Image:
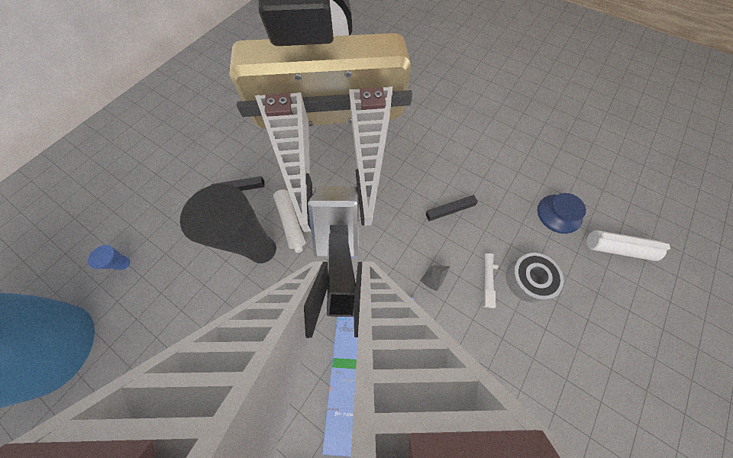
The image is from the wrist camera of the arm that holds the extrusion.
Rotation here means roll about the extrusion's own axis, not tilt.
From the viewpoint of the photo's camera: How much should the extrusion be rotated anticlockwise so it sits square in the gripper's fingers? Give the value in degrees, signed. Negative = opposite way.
+8
